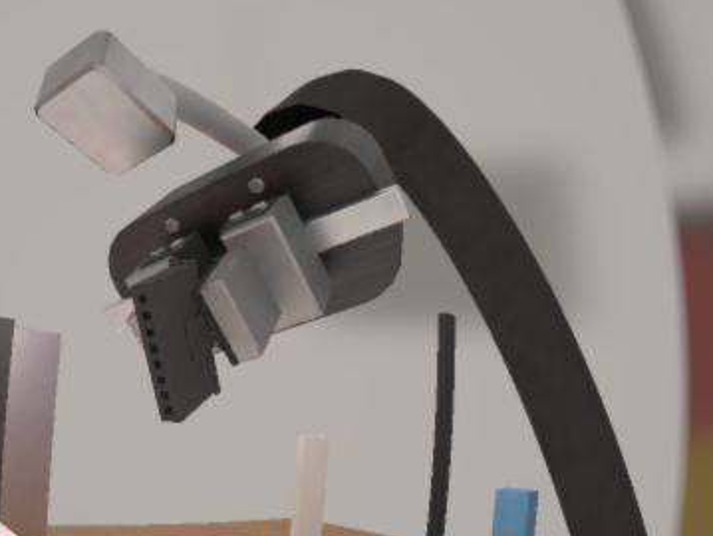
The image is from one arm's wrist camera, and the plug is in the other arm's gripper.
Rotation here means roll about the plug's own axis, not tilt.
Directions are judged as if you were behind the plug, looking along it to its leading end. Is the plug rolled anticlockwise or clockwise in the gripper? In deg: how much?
15° anticlockwise
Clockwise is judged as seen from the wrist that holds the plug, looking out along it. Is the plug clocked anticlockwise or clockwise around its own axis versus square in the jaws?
anticlockwise
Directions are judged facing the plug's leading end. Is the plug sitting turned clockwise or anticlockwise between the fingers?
clockwise
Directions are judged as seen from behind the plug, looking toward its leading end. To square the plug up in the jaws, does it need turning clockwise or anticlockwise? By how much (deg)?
15° clockwise
